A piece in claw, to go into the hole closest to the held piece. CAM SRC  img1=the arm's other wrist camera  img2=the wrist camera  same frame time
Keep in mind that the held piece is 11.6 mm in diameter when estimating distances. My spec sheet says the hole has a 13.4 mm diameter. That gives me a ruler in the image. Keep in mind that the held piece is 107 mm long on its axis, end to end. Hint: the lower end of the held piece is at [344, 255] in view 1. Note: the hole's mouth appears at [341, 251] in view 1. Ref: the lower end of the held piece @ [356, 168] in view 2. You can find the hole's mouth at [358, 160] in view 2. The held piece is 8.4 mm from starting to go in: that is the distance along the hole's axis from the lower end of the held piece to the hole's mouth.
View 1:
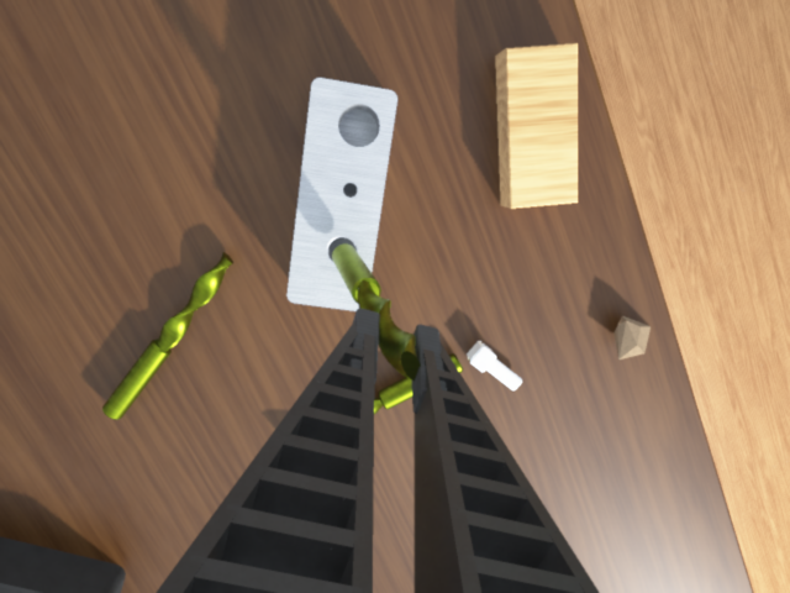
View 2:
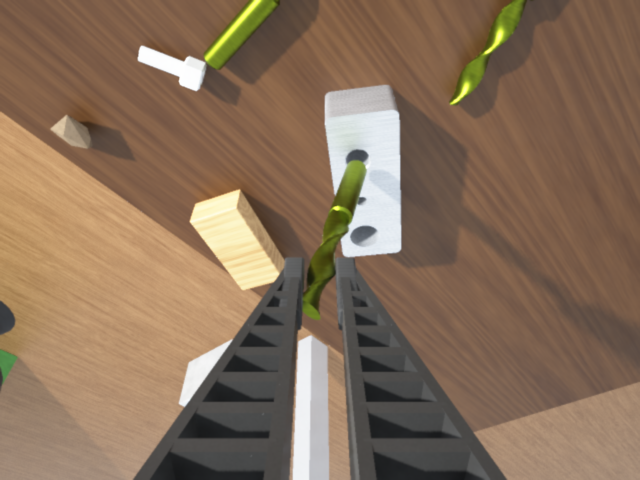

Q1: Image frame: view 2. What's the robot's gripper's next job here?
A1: Swing the piece's back end 12° to the right and 7° away from the viewer, pivoting on its leading end. Move the piece 0.12 cm to the right. Then push it straight in.
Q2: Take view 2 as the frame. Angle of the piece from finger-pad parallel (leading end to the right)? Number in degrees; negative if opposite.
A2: 13
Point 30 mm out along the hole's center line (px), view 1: [340, 262]
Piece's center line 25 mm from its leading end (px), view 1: [355, 273]
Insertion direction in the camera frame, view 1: [-0.08, -0.23, 0.97]
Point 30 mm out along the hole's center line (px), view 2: [361, 193]
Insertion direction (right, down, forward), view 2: [0.00, -0.68, 0.73]
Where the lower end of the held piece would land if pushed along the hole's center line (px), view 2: [355, 160]
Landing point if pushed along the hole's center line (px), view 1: [344, 252]
